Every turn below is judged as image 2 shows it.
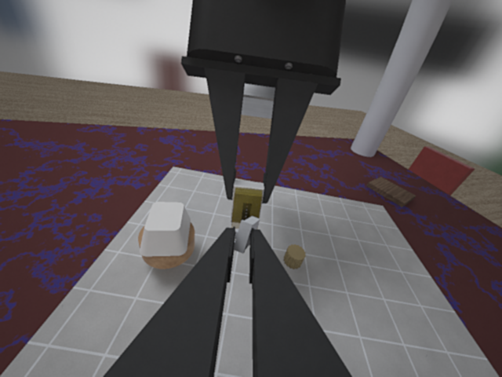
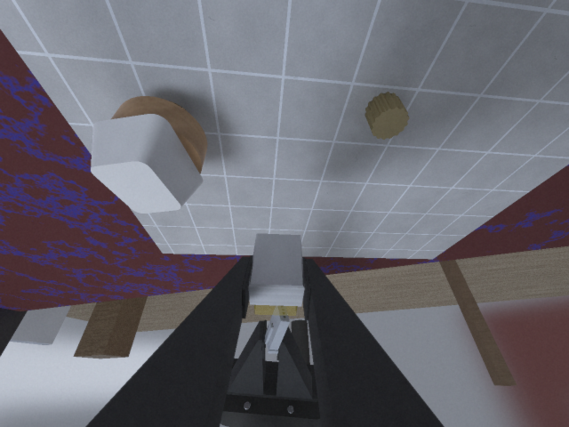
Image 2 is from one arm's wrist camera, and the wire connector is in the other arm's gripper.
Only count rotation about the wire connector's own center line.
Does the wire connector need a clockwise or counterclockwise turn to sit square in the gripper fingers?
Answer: clockwise

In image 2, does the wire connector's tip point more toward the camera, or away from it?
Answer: toward
